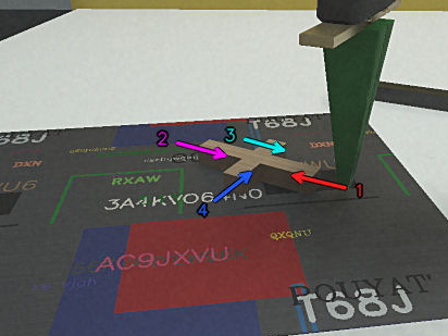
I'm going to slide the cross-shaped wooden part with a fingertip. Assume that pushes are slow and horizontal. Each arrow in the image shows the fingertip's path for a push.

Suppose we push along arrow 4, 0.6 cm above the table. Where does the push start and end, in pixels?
From (214, 200) to (250, 173)

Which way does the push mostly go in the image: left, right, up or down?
right

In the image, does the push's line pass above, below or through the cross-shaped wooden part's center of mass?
Through it

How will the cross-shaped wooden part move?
It slides along with almost no turn.
